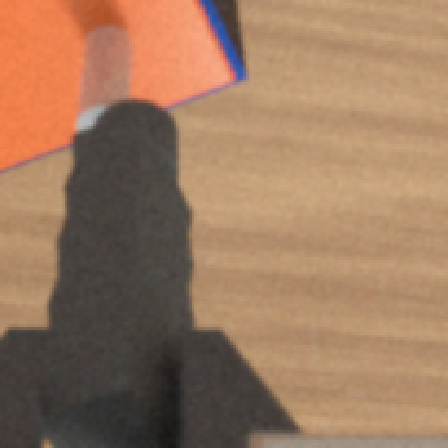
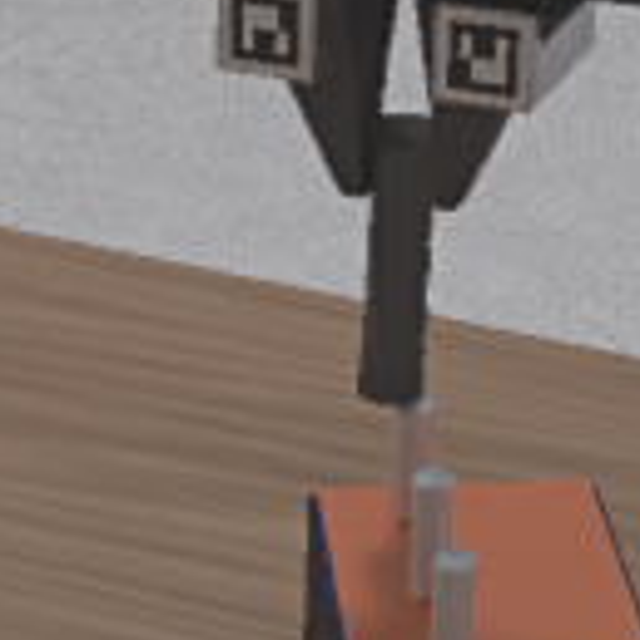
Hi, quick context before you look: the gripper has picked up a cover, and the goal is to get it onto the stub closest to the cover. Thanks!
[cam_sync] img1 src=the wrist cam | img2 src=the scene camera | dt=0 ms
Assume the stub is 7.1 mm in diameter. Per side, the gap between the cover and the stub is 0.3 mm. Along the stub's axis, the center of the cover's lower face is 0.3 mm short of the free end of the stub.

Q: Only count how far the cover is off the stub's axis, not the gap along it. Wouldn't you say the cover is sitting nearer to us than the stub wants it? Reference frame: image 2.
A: No
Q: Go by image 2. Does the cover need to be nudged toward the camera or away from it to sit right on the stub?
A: Toward it
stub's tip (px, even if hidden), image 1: (102, 135)
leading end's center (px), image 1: (135, 133)
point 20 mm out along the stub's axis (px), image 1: (95, 242)
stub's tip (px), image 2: (414, 397)
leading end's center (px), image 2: (390, 393)
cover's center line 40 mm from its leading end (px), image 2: (402, 179)
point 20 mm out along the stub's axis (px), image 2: (419, 291)
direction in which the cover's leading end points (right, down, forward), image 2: [-0.09, 0.96, 0.25]
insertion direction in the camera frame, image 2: [-0.07, 0.97, 0.25]
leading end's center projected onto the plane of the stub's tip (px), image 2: (390, 395)
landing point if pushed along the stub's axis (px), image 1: (135, 132)
